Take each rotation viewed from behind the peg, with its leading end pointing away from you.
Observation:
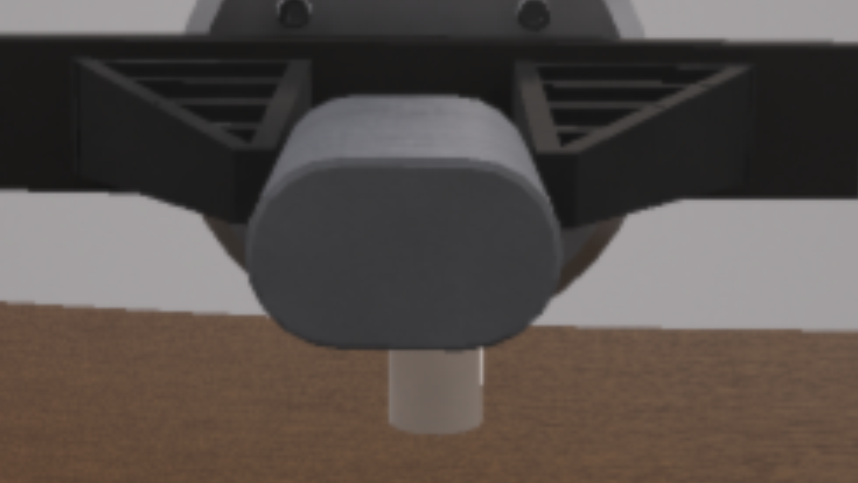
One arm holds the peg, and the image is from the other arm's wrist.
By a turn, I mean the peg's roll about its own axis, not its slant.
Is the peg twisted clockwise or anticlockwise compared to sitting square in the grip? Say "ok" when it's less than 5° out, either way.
ok
